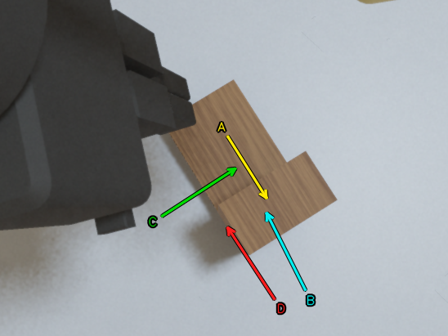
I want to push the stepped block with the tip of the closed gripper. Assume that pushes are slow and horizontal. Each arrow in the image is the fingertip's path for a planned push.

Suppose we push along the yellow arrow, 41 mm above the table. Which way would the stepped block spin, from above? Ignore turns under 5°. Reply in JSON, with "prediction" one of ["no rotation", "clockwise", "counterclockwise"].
{"prediction": "no rotation"}
